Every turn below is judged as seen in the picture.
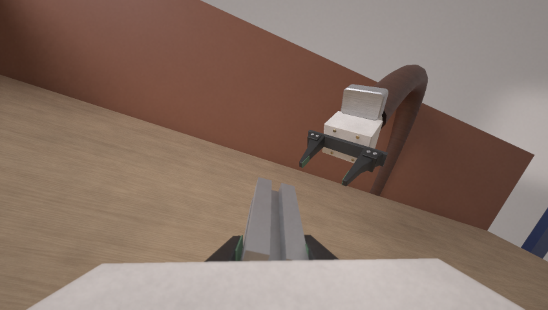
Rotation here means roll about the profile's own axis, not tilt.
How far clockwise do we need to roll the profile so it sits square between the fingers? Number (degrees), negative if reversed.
-15.7
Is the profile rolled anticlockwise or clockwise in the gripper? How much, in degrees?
15.7 degrees clockwise
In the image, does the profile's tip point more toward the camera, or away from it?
away
